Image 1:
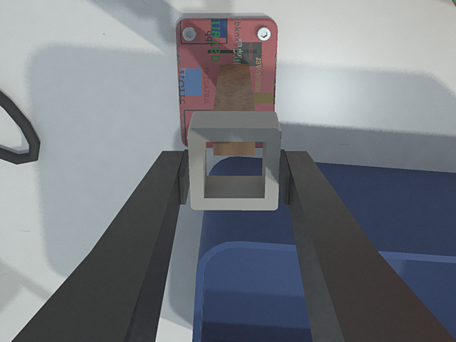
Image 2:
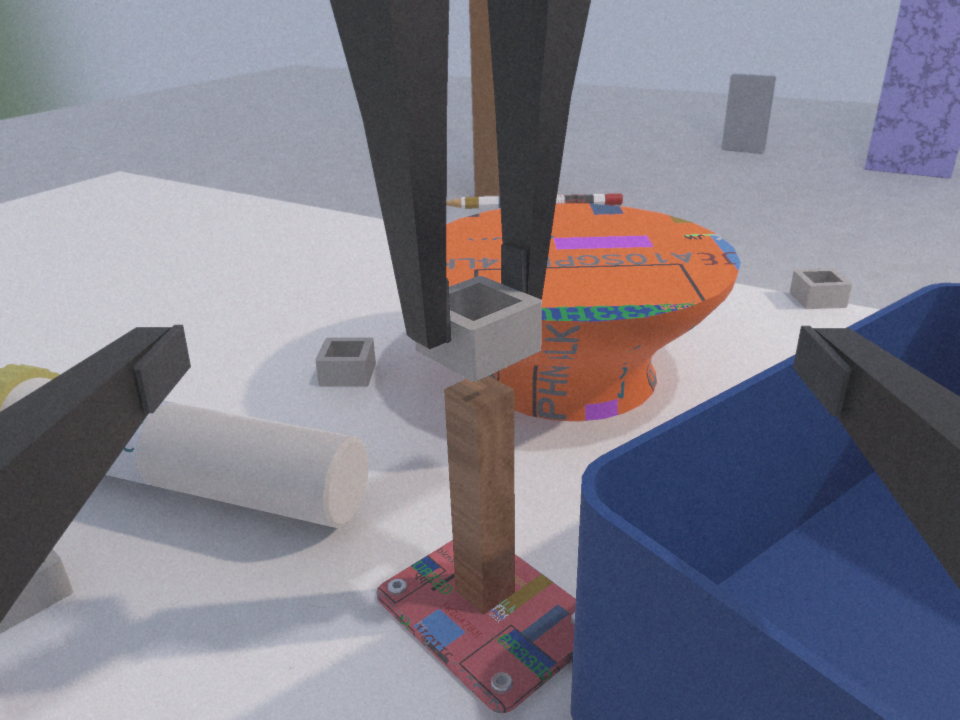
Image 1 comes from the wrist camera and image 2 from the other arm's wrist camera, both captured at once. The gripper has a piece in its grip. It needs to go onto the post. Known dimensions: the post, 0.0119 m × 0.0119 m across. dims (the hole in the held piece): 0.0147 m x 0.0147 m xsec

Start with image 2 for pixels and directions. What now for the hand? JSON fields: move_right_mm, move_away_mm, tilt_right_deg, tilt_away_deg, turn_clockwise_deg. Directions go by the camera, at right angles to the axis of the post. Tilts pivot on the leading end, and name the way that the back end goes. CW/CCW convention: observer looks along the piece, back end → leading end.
{"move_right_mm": -0.1, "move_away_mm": -0.1, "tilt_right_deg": 0, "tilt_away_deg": 0, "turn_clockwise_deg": 0}
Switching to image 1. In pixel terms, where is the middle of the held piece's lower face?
x=234, y=150
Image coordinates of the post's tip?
x=233, y=136
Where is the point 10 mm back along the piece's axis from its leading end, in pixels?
x=234, y=166
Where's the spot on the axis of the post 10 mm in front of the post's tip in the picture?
x=233, y=149
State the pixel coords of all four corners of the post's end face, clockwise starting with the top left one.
x=212, y=115, x=255, y=115, x=254, y=155, x=213, y=155
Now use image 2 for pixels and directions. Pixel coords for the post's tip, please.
x=479, y=389
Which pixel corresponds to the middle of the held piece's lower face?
x=478, y=350
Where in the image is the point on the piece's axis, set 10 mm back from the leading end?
x=476, y=311
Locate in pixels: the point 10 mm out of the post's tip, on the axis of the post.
x=477, y=352
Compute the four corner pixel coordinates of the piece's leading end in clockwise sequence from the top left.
x=413, y=350, x=481, y=322, x=543, y=350, x=474, y=383
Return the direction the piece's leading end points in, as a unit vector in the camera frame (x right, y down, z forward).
[0.03, 0.88, 0.48]
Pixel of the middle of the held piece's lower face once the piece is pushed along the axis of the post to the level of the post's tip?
x=479, y=389
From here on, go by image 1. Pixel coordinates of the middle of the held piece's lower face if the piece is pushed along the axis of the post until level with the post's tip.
x=234, y=135
